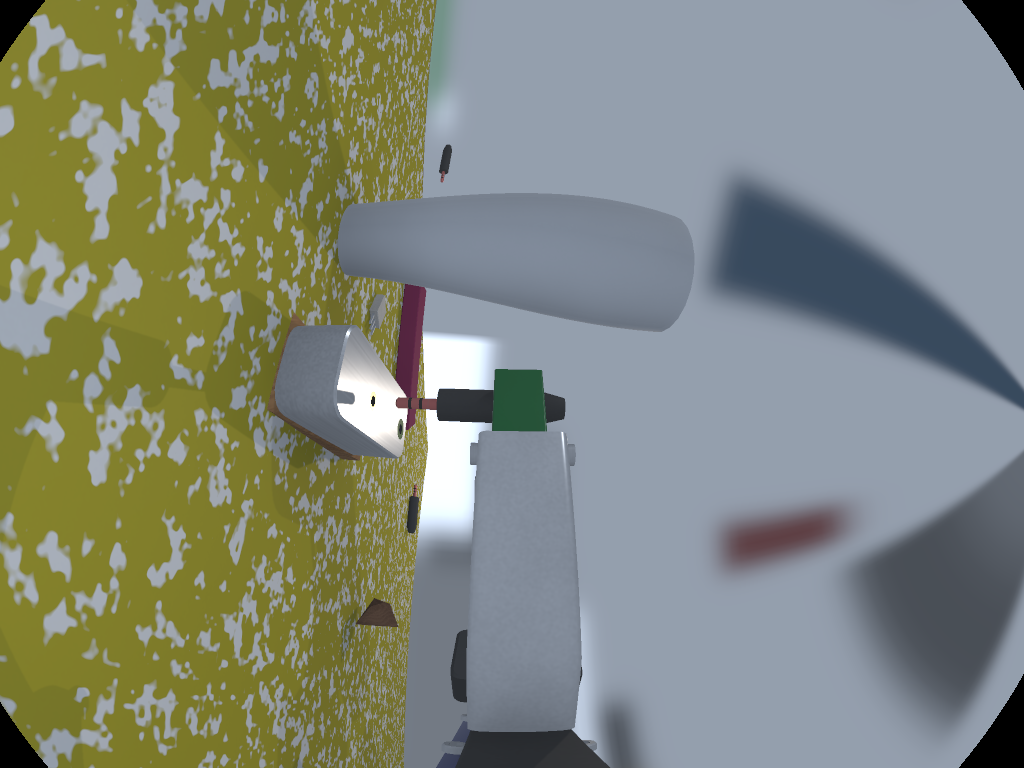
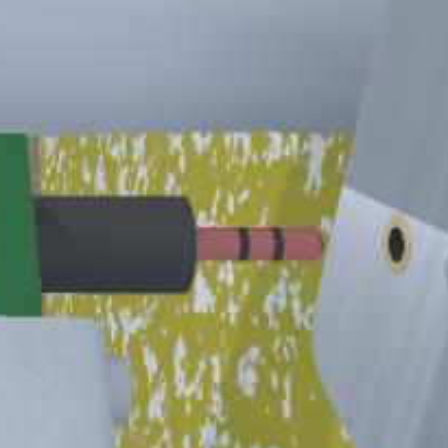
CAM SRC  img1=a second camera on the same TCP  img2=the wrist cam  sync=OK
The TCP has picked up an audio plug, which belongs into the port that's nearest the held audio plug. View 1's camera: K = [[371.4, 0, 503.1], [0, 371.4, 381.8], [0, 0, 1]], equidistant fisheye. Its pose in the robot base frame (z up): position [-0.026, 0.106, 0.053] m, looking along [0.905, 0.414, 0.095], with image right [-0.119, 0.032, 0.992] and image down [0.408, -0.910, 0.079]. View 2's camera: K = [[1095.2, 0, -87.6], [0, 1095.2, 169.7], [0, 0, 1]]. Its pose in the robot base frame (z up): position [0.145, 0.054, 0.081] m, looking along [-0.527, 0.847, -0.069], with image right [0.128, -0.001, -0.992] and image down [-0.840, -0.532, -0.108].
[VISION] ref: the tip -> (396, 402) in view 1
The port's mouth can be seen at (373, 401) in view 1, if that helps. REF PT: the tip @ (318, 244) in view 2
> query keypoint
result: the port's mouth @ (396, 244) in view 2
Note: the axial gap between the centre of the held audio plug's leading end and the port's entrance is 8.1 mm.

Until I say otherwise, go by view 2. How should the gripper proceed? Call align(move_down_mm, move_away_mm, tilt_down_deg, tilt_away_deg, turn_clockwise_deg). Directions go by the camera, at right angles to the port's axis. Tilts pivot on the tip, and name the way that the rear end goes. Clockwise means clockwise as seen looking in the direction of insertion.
align(0.0, 0.1, 0, 0, 0)
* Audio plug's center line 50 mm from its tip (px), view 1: (556, 408)
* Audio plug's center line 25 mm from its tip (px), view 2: (77, 244)
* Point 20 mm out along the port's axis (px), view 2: (204, 244)
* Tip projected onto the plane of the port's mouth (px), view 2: (396, 244)
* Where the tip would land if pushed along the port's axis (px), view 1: (373, 401)
